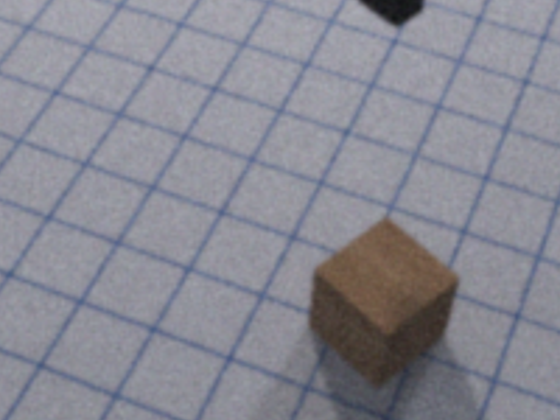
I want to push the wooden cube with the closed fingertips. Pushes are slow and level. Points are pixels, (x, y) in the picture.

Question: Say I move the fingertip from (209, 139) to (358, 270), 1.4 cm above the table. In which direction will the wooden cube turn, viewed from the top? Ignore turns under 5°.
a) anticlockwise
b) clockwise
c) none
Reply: c
